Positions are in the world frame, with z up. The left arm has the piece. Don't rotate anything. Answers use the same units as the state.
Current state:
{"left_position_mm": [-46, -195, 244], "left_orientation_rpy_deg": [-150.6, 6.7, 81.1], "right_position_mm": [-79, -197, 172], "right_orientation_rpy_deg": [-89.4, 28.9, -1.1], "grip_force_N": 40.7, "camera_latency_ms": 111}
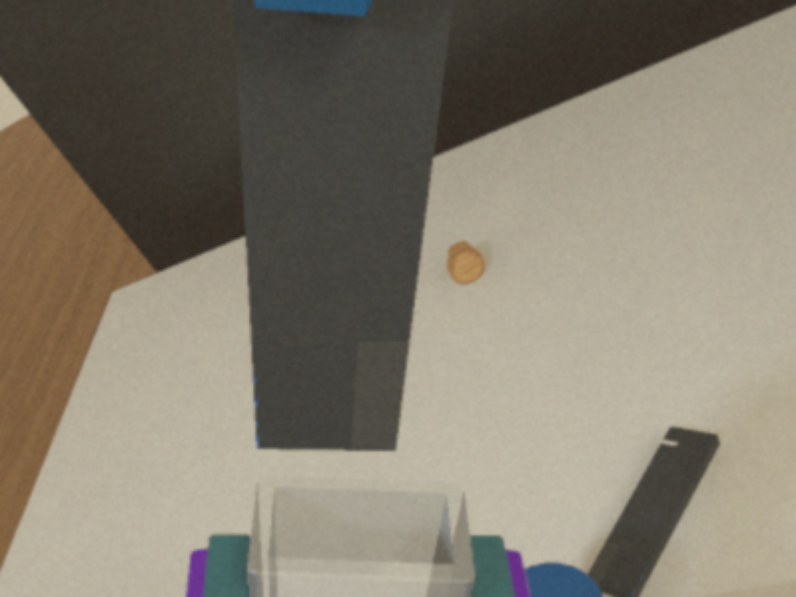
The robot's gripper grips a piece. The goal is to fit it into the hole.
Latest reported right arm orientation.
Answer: [-89.4, 28.9, -1.1]

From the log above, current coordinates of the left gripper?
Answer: [-46, -195, 244]

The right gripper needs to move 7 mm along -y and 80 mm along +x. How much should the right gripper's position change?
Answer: [80, -7, 0]
